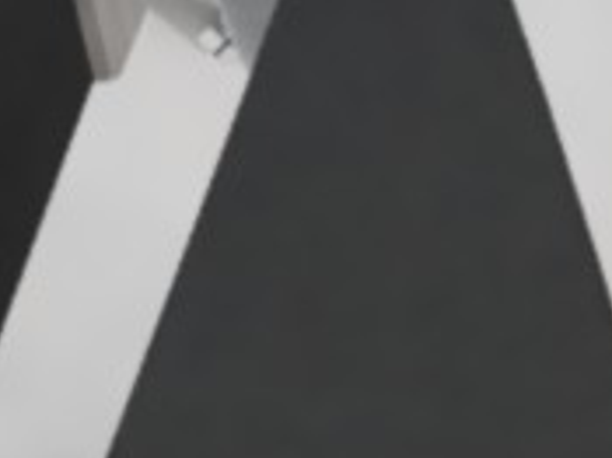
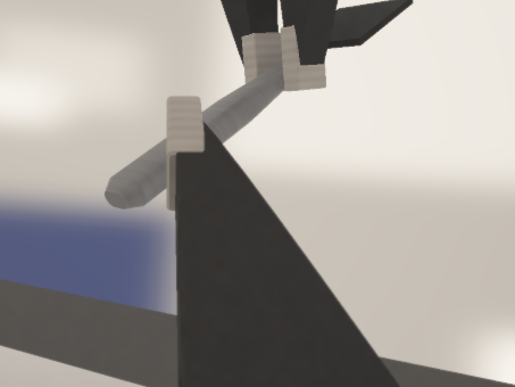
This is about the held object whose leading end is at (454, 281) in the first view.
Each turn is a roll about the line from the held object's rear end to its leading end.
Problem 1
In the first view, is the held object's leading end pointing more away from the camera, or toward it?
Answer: away
